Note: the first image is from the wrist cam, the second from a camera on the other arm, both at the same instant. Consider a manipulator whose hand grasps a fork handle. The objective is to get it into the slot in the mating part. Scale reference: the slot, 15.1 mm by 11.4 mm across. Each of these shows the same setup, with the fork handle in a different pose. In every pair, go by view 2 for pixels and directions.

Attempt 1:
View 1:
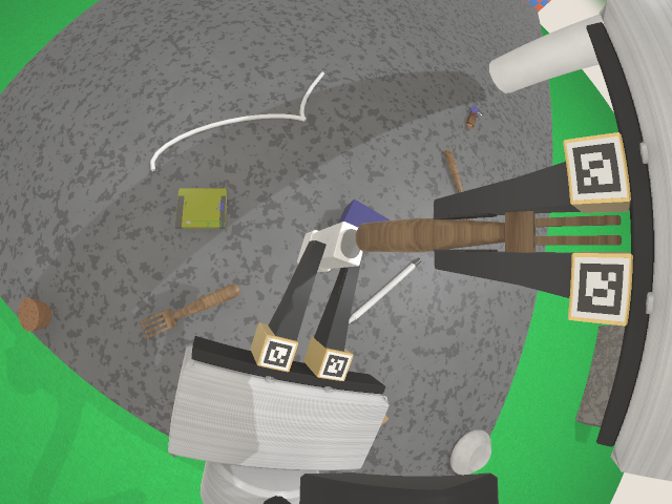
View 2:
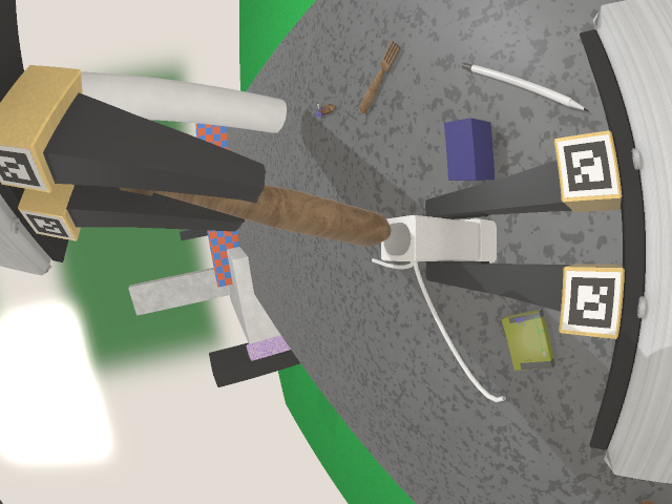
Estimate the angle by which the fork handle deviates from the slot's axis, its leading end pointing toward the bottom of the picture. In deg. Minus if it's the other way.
9.0
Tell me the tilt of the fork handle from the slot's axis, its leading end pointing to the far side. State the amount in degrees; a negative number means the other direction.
2.7
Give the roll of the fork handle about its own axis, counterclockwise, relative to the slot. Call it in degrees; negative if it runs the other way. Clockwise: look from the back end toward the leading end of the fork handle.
17.8
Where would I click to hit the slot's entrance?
(396, 239)
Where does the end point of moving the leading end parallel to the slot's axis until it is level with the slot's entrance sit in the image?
(390, 233)
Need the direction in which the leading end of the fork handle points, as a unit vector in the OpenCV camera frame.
[0.85, 0.15, 0.51]

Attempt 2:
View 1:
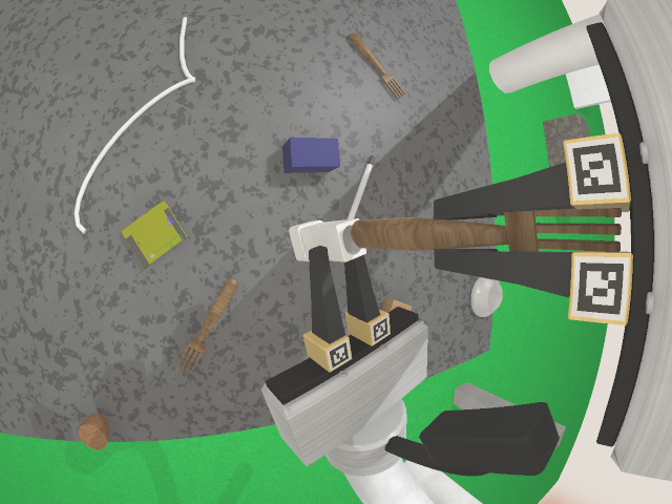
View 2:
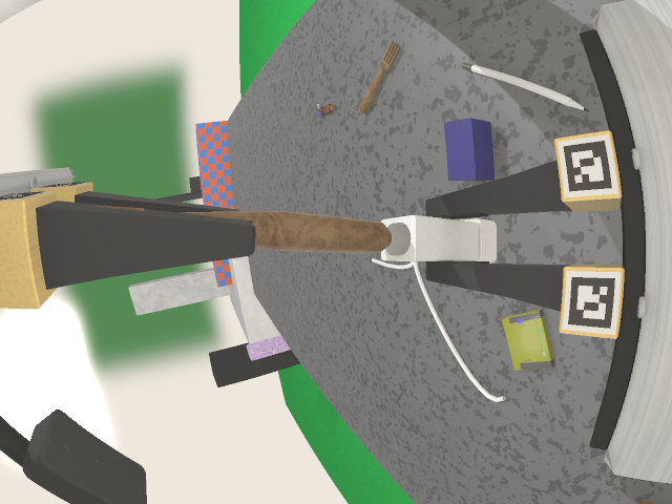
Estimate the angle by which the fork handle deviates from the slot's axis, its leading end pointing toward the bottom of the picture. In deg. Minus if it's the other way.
2.3
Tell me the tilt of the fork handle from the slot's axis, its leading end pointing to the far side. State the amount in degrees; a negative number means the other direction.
1.9
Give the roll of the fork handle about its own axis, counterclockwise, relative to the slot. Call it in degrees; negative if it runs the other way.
11.1
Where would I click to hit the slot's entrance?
(396, 239)
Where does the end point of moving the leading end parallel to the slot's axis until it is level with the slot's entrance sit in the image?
(391, 239)
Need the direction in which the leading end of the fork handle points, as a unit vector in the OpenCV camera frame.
[0.87, 0.04, 0.49]

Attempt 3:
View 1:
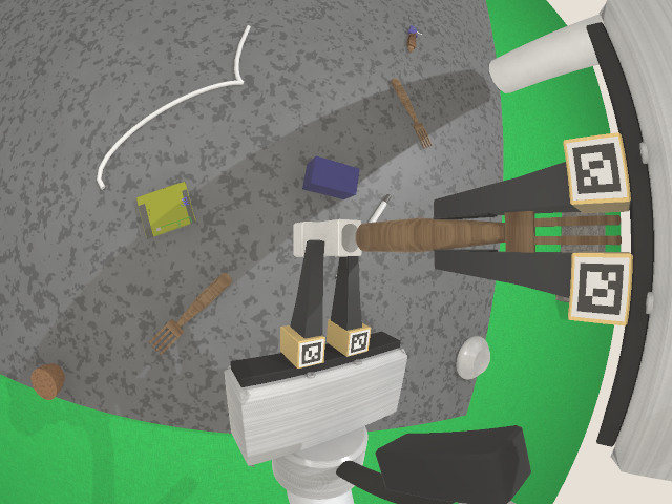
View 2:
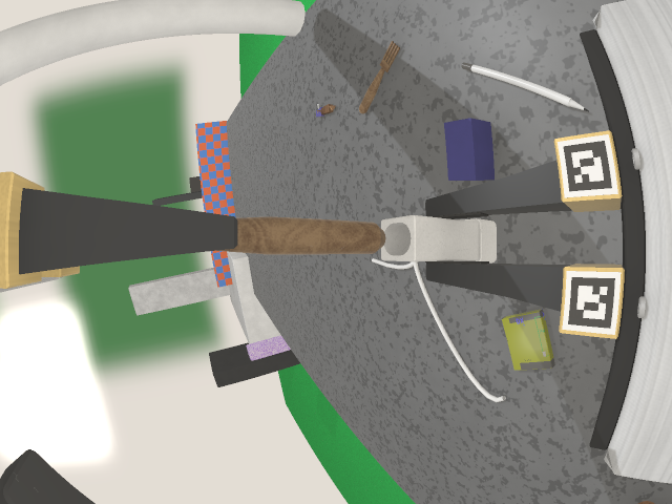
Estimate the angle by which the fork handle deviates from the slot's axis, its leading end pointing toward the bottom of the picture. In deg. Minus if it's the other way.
0.0
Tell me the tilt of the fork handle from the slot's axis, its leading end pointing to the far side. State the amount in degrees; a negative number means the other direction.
0.0
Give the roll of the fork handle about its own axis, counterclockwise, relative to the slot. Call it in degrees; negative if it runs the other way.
0.0
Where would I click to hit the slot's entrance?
(396, 239)
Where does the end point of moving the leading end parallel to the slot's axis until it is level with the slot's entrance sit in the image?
(396, 239)
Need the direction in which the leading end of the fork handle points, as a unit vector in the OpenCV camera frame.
[0.89, 0.00, 0.46]

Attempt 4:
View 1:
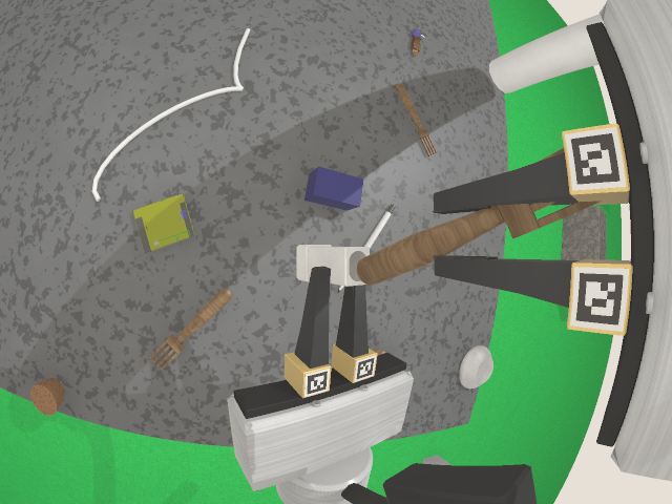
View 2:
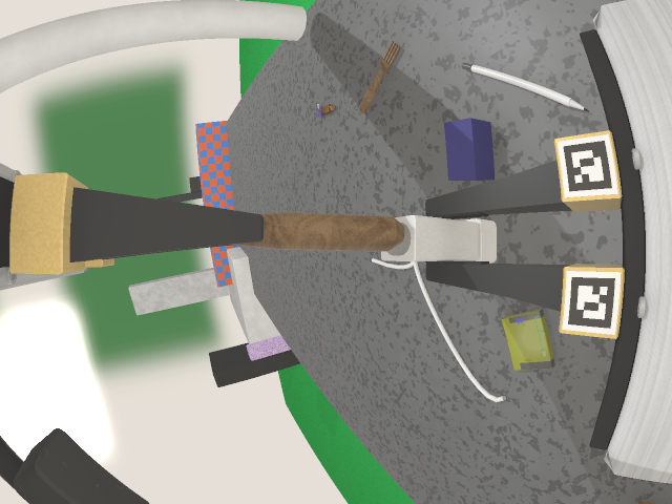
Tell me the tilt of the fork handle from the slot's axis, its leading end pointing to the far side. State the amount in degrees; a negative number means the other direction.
-18.9
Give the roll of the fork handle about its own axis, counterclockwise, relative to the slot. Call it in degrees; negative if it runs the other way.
18.7
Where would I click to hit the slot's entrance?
(396, 239)
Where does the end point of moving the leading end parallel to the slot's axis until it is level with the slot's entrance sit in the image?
(403, 234)
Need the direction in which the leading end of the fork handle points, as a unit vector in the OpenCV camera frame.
[0.99, 0.02, 0.15]

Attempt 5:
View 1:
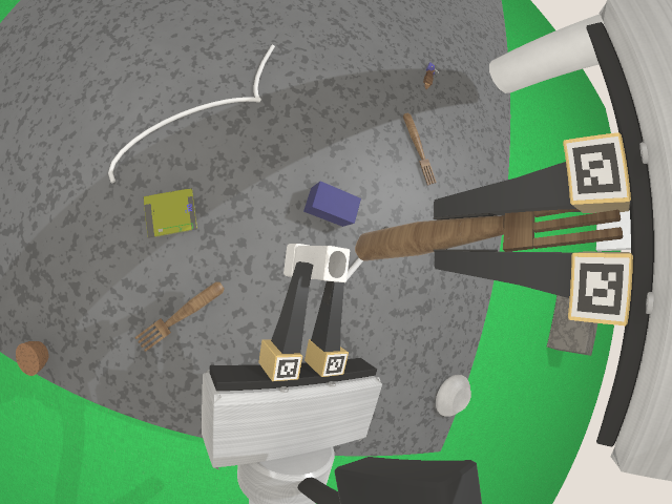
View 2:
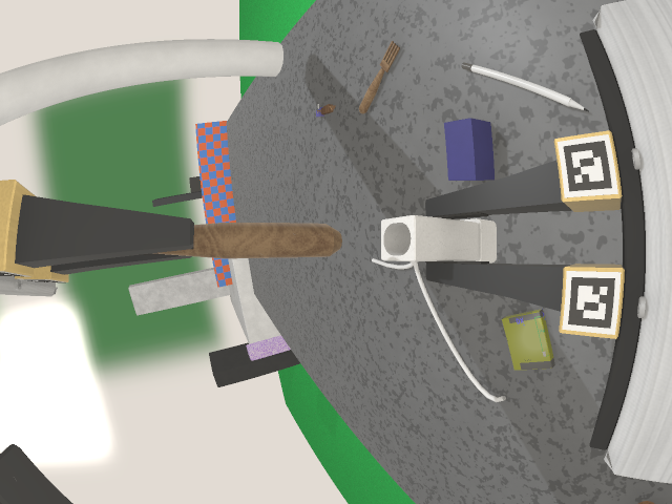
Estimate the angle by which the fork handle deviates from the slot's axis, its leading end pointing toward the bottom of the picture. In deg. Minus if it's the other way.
-1.0
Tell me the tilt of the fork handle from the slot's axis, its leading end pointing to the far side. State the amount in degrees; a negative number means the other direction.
-5.7
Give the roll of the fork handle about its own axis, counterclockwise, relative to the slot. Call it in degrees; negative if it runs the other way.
-17.2
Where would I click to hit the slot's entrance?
(396, 239)
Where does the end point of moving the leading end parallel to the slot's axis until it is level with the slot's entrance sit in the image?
(380, 240)
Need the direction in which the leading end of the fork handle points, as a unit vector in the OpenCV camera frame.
[0.93, -0.01, 0.37]

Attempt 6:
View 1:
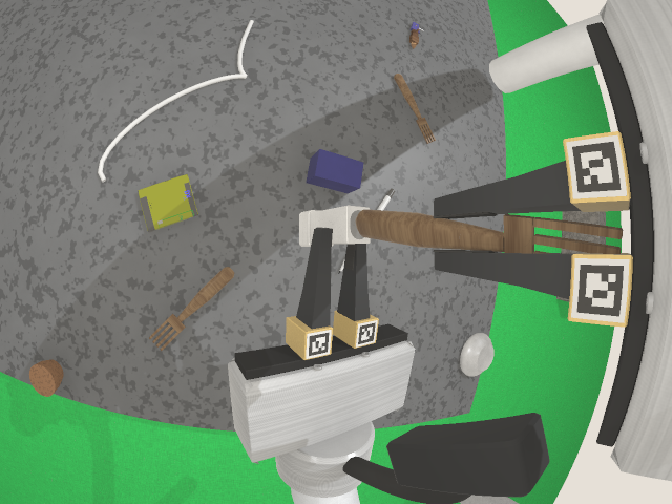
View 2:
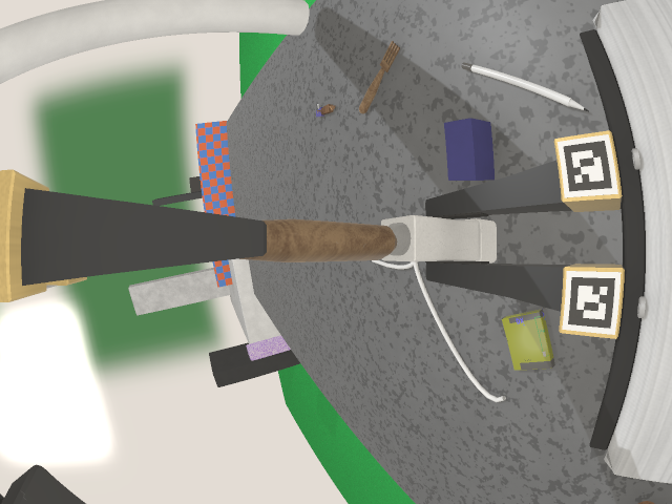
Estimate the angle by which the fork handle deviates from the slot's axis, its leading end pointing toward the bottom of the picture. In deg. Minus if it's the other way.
0.2
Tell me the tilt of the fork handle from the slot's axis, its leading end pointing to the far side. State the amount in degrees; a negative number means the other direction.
8.0
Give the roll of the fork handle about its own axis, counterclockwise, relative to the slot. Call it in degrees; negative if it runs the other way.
20.8
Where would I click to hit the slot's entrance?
(396, 239)
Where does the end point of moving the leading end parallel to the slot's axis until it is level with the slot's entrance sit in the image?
(395, 243)
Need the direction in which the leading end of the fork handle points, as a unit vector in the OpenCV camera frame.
[0.81, 0.00, 0.58]
